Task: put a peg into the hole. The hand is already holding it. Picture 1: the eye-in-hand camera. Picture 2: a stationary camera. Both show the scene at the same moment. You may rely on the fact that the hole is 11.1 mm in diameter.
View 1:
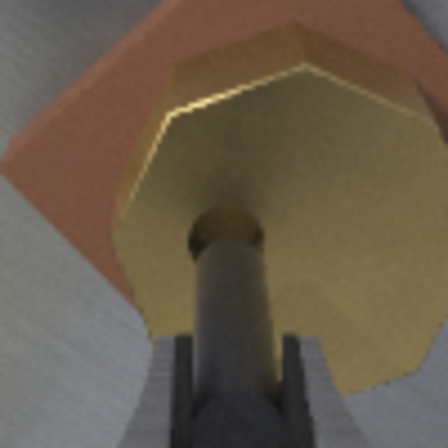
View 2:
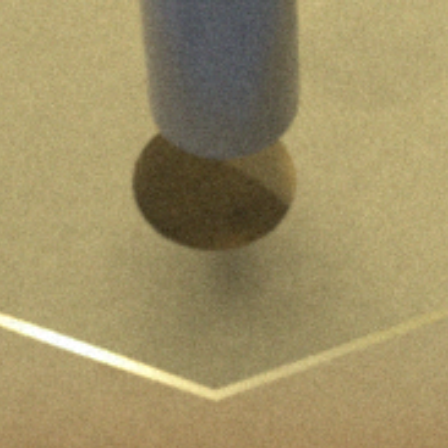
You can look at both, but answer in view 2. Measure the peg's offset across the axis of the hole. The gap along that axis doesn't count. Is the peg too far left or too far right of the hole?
right

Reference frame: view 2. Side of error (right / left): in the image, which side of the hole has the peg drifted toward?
Right
